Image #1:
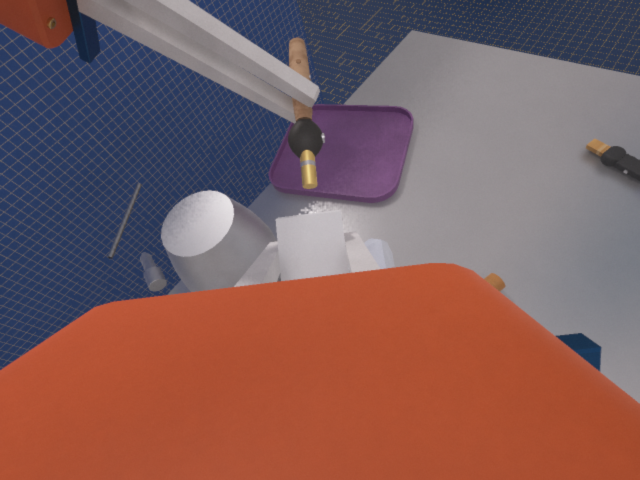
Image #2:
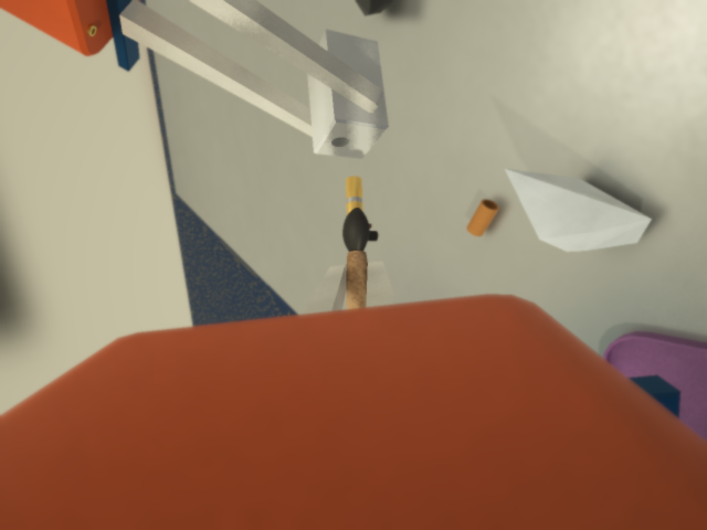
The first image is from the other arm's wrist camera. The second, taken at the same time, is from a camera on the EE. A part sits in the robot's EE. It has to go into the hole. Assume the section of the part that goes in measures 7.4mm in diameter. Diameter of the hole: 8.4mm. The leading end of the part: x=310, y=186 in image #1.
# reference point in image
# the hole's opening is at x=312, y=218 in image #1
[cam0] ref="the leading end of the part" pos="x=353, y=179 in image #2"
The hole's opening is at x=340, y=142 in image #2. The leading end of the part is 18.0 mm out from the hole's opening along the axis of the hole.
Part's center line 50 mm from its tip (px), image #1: x=301, y=94
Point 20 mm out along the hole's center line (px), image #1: x=307, y=178
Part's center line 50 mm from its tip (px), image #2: x=358, y=287
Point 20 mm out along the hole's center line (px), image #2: x=344, y=182
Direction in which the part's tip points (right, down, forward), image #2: [-0.04, -0.97, 0.23]
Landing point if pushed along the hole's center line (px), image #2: x=349, y=143
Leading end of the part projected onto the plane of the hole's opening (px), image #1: x=314, y=221
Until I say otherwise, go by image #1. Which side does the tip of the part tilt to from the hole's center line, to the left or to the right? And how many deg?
Left, 1 degree
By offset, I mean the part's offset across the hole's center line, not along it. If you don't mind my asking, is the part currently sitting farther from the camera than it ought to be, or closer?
farther
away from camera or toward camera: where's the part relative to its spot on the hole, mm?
away from camera, 5 mm
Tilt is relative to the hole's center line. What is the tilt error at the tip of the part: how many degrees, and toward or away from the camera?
3° away from the camera
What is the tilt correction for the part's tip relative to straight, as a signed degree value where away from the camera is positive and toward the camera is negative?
-3°
